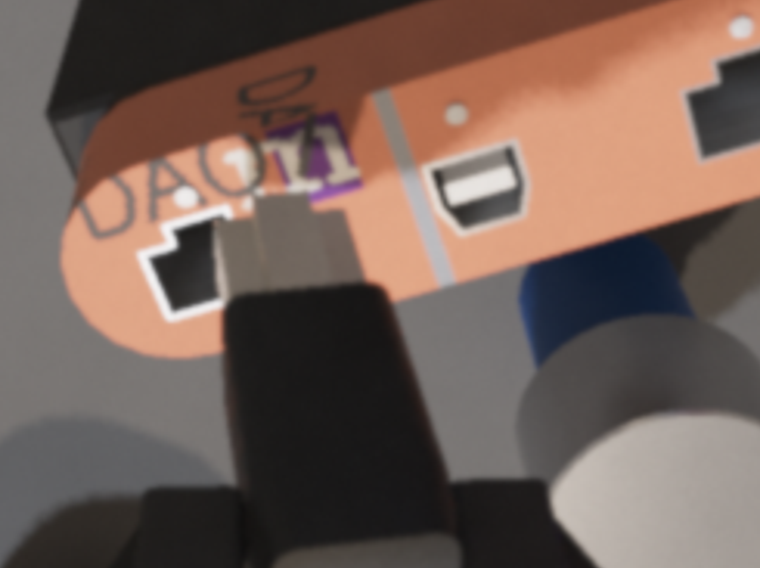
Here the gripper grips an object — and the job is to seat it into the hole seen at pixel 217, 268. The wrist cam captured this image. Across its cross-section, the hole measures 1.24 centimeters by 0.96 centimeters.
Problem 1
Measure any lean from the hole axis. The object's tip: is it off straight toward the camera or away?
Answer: Toward, by 3.1°.
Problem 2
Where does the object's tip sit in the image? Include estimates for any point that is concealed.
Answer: (280, 242)
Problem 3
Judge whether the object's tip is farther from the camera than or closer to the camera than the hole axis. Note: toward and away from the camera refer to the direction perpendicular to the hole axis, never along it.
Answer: closer
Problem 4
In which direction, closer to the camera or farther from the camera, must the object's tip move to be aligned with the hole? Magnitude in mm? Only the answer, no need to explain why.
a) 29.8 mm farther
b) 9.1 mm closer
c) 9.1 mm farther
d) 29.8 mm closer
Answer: c
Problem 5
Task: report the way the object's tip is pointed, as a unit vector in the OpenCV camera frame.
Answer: [-0.13, -0.47, 0.87]
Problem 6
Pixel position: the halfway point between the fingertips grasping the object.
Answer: (344, 518)
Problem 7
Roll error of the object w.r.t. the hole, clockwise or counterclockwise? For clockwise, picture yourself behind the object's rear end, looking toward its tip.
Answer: clockwise
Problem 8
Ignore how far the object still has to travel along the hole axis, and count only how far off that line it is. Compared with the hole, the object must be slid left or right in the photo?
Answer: Left
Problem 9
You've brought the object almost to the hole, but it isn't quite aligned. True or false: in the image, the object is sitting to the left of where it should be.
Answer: False
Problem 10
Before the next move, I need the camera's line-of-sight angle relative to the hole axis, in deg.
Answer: 32.7
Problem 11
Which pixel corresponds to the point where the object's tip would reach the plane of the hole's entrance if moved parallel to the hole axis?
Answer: (279, 188)
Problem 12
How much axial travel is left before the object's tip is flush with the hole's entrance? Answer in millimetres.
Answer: 9.7 mm
